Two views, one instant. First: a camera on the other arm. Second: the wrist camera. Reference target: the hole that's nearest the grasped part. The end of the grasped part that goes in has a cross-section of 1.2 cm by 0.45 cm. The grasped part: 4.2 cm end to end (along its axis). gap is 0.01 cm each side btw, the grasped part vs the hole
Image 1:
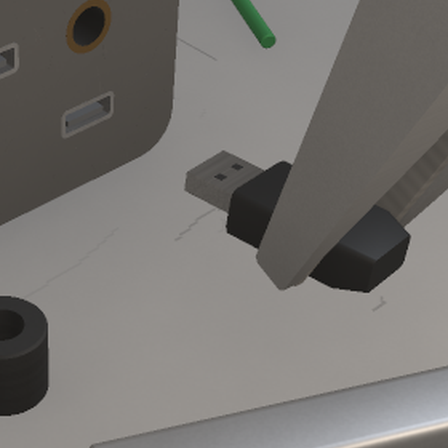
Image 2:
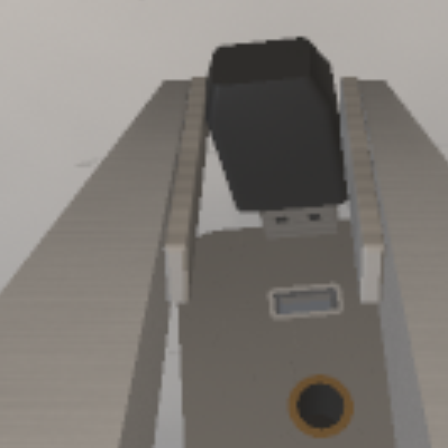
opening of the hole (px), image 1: [87, 114]
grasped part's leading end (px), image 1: [203, 169]
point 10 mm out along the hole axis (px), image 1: [119, 135]
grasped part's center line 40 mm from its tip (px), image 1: [381, 259]
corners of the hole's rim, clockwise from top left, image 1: [65, 115], [110, 95], [109, 113], [65, 134]
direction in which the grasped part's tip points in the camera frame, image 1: [-0.75, -0.44, 0.50]
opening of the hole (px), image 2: [305, 301]
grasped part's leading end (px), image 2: [302, 225]
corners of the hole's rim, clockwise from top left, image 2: [273, 293], [335, 287], [339, 309], [275, 315]
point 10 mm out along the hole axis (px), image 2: [307, 275]
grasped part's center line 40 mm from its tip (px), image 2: [262, 68]
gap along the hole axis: 32.8 mm
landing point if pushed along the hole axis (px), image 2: [298, 318]
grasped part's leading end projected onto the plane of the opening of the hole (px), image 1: [94, 97]
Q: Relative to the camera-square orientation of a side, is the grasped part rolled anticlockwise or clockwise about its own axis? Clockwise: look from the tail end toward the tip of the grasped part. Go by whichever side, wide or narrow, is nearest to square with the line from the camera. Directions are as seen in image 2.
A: clockwise
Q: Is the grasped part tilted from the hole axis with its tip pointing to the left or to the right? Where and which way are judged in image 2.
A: right
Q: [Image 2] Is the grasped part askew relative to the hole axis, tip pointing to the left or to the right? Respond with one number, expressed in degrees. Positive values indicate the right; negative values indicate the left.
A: 9
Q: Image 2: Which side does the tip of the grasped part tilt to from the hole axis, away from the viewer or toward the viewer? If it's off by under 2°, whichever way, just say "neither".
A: neither
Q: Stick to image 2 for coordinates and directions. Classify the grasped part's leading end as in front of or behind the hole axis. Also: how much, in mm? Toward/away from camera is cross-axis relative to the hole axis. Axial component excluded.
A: in front, 3.8 mm
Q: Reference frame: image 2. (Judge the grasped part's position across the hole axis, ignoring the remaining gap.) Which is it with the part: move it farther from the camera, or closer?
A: Move it farther from the camera, 3.8 mm.
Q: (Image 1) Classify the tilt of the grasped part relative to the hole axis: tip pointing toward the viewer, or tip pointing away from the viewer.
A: toward
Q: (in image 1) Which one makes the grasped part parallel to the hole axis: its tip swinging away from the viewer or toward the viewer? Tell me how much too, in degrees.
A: away, 7°
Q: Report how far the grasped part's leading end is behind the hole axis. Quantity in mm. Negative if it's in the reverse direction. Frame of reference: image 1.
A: -1.2
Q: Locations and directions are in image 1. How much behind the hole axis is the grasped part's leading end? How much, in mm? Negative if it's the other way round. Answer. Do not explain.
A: -1.2
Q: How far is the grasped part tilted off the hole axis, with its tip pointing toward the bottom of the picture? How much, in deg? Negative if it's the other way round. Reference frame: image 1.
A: 6
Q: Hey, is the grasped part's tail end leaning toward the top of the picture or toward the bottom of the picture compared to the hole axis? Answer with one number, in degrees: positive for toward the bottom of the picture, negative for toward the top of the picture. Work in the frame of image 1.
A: -6
